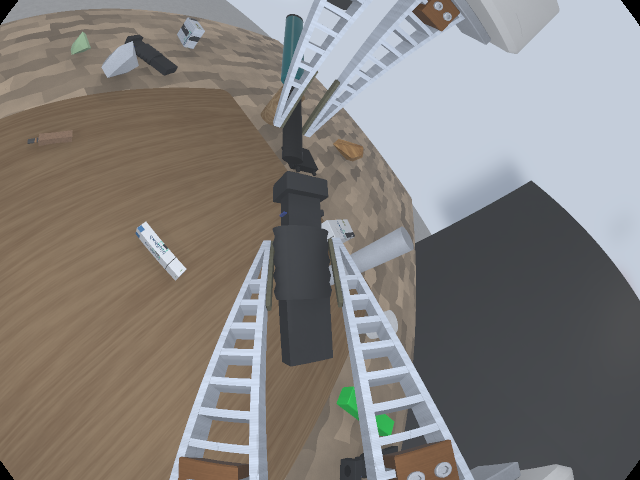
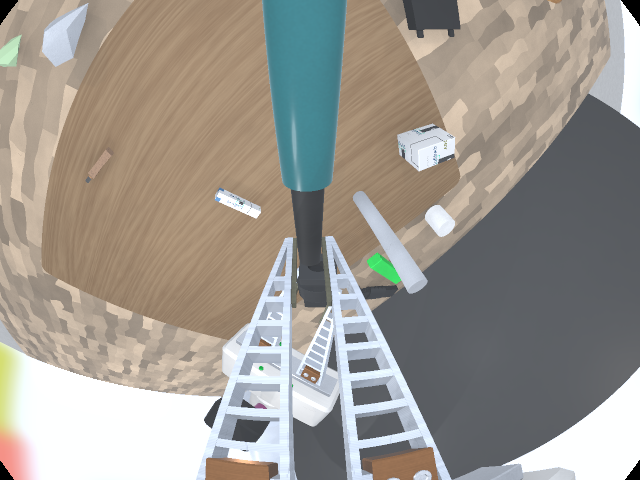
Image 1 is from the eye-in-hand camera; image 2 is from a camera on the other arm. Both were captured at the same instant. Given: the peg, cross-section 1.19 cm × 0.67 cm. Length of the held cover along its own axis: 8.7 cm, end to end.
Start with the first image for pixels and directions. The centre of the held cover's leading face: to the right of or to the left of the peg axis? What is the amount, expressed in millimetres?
right, 3.5 mm

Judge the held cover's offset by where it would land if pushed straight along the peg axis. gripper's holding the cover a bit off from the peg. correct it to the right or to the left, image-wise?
to the left

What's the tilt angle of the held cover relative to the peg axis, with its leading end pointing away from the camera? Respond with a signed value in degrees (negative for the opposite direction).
0

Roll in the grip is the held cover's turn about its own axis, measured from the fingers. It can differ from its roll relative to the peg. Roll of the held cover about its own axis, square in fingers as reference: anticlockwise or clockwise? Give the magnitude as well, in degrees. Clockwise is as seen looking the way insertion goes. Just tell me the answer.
clockwise, 29 deg

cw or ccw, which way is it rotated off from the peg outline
ccw

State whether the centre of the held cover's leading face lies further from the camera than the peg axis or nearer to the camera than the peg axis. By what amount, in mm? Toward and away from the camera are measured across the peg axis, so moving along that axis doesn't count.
further, 3.6 mm

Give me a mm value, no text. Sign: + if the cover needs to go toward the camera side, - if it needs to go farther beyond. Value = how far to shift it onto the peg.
3.6

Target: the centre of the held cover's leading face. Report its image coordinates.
[299, 182]

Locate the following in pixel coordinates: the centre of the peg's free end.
[292, 160]

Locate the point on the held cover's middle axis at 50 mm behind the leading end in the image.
[303, 281]

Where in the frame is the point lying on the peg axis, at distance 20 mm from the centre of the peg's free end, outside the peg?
[293, 194]

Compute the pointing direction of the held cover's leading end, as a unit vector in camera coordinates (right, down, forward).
[-0.05, -0.98, 0.21]

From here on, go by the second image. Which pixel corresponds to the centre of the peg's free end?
[309, 260]

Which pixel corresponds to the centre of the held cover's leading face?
[318, 266]

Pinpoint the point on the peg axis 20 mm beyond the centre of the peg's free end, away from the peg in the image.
[310, 273]

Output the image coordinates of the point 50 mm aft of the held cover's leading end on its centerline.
[317, 290]

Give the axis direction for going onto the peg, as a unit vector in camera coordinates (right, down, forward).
[0.02, -0.49, -0.87]

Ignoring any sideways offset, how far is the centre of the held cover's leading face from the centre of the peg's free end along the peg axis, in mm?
11.6 mm

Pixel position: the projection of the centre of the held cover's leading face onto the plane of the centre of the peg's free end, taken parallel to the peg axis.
[318, 258]

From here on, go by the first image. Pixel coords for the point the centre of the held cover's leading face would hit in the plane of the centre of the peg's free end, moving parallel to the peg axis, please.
[299, 163]
